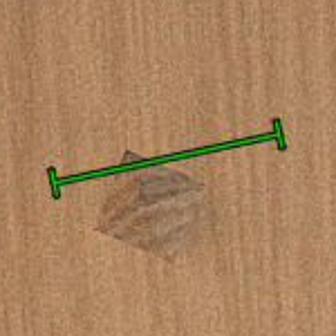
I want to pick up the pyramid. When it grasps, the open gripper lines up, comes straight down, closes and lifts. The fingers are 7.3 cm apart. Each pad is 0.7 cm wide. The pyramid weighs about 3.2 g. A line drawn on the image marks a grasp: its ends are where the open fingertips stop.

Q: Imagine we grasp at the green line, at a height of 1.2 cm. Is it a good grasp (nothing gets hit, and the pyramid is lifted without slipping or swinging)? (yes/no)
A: no
